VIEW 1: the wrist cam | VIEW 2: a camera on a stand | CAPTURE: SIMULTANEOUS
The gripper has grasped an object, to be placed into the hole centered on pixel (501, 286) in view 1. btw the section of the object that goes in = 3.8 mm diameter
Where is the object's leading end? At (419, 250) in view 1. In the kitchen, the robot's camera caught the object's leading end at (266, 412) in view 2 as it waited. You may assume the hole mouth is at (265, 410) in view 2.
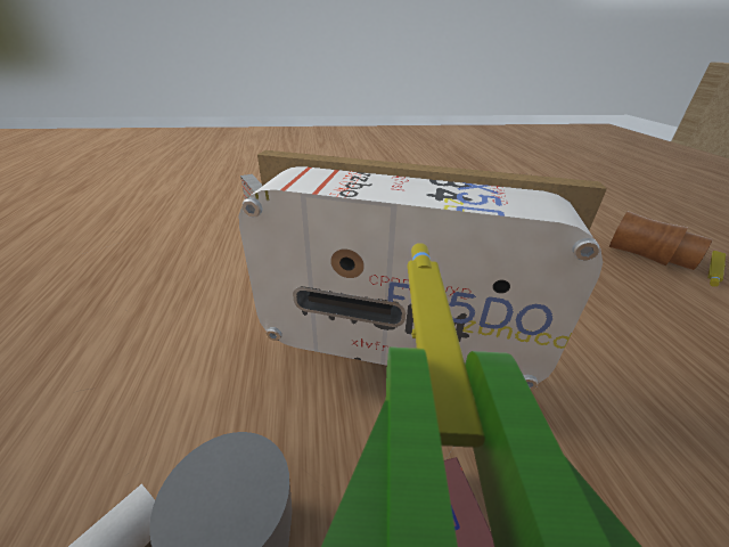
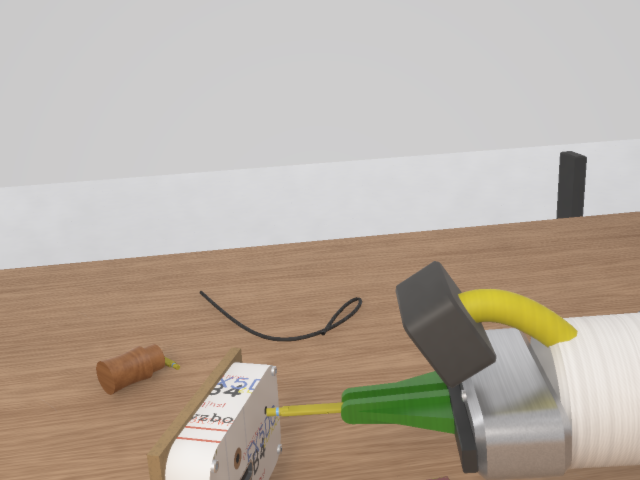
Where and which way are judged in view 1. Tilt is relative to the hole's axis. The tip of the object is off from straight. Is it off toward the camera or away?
away
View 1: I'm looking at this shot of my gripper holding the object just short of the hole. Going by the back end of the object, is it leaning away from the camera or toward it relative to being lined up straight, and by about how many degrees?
Toward the camera, 2°
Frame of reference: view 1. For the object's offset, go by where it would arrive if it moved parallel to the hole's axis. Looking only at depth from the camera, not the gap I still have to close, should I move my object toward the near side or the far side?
Toward the far side.
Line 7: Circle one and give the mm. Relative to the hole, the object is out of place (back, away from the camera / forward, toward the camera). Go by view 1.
Forward, toward the camera, 16.0 mm
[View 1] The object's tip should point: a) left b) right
b
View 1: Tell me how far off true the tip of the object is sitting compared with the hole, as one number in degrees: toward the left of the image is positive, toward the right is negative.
11°
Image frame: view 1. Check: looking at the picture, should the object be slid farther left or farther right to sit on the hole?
Farther right
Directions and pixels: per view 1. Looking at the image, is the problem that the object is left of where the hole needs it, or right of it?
It's left of it.
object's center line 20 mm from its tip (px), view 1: (429, 302)
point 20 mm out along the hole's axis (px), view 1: (510, 343)
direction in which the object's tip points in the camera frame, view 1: [0.03, -0.50, 0.86]
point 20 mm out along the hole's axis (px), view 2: (304, 413)
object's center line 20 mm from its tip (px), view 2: (309, 409)
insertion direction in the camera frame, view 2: [-0.97, -0.03, 0.24]
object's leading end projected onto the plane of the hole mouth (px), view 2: (249, 410)
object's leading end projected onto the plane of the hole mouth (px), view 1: (422, 233)
